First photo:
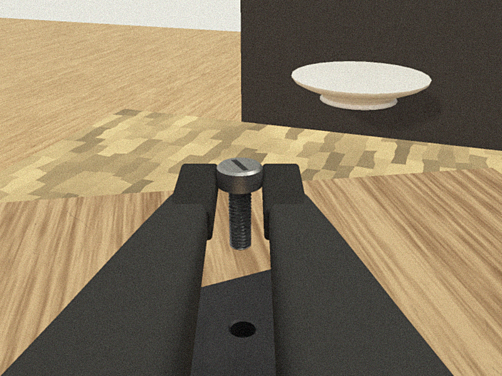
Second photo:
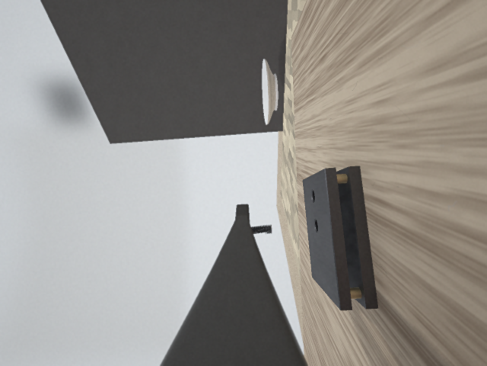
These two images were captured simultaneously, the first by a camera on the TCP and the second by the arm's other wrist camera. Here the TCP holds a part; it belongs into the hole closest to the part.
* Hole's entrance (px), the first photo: (242, 327)
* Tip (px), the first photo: (240, 244)
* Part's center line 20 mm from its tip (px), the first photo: (239, 175)
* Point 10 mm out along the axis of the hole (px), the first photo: (242, 298)
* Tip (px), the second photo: (271, 229)
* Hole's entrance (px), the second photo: (315, 225)
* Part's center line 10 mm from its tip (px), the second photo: (255, 230)
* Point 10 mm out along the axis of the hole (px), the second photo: (299, 226)
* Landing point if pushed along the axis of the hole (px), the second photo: (315, 226)
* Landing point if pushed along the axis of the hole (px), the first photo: (241, 327)
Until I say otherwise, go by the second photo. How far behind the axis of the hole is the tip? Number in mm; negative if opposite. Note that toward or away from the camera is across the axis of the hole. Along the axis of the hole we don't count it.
0
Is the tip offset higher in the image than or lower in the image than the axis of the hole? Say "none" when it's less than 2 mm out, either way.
none
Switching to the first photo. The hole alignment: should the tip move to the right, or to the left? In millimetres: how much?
Right, 1 mm
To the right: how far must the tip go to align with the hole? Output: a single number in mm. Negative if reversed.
1
